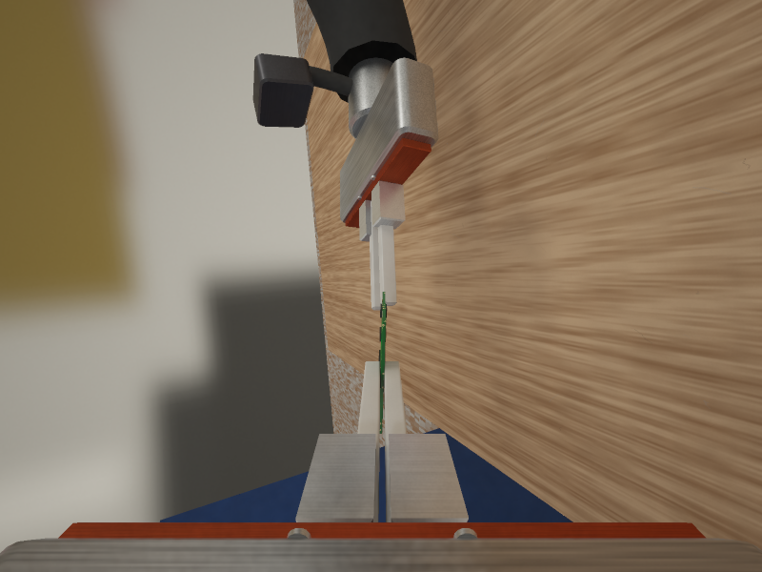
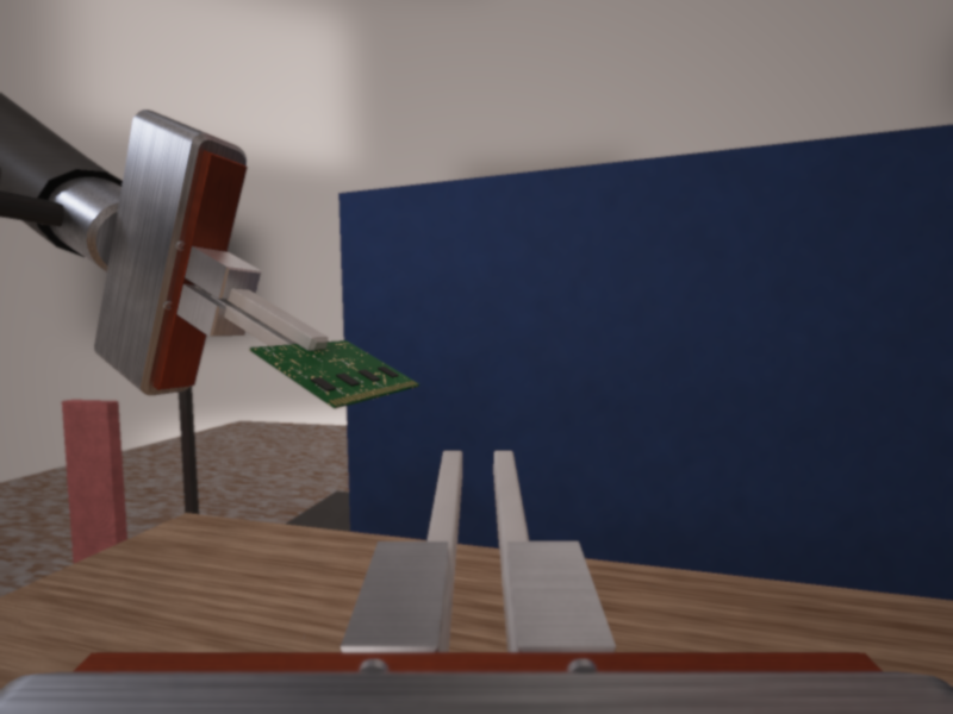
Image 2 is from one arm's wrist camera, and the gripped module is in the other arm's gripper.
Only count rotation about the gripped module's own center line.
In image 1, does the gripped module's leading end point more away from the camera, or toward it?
Away

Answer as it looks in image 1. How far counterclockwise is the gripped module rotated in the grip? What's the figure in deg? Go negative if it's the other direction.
-1.8
